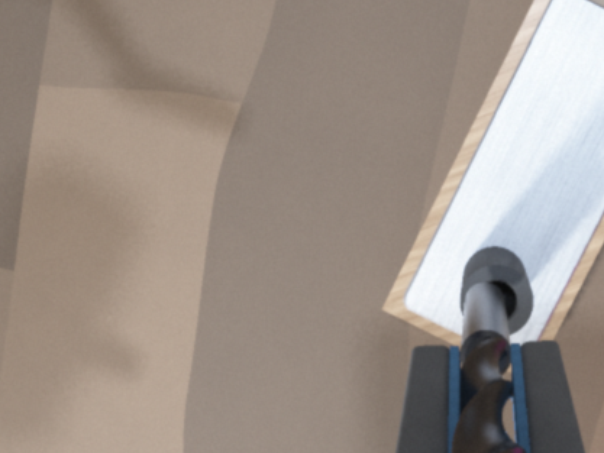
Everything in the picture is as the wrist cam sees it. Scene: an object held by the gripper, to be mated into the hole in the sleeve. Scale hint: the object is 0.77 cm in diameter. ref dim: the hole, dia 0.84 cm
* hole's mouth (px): [496, 301]
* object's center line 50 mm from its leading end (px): [486, 387]
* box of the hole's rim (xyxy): [475, 281, 517, 321]
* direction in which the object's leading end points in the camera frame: [0.03, -0.09, 1.00]

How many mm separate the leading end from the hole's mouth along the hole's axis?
Can't tell exactly when looking along the axis: probably 3 to 19 mm. A side view would help.
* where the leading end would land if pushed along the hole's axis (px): [484, 295]
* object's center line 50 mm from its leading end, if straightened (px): [486, 387]

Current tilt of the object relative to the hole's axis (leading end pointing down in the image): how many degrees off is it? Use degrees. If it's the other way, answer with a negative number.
0

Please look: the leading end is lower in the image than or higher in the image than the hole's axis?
higher
